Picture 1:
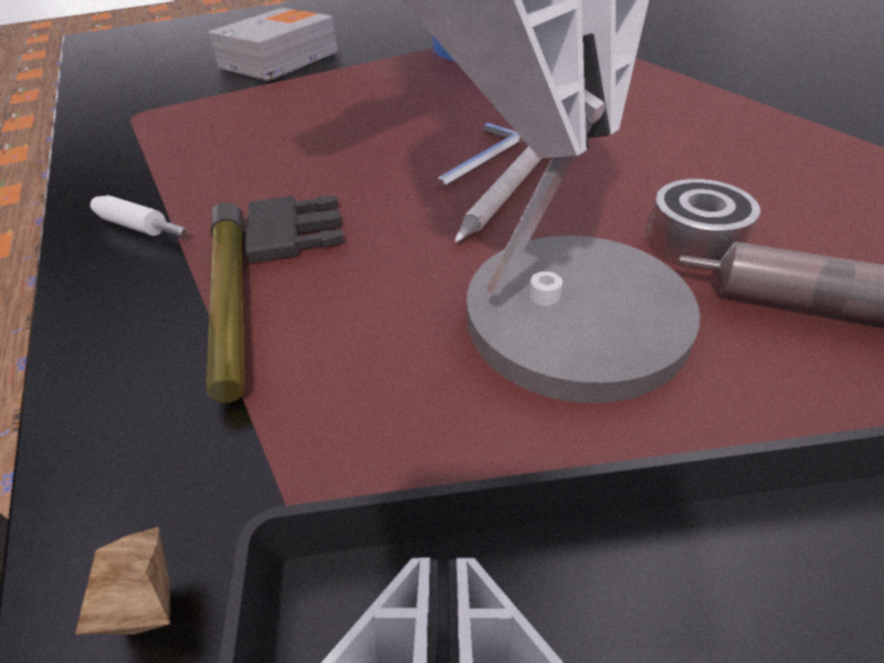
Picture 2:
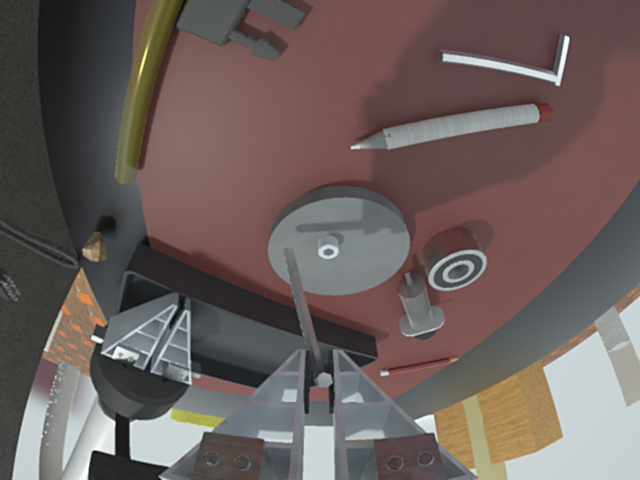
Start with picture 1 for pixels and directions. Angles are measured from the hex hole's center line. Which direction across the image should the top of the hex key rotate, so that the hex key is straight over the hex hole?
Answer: Left
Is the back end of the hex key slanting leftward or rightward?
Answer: It slants rightward.
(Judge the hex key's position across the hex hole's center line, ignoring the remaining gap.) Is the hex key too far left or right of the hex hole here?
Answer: left
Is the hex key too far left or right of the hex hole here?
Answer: left
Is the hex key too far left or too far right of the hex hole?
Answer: left
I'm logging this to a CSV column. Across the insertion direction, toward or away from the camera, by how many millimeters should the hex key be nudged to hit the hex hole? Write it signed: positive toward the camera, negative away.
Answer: -11
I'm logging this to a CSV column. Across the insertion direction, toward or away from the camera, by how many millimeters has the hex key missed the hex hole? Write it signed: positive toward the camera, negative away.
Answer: 11
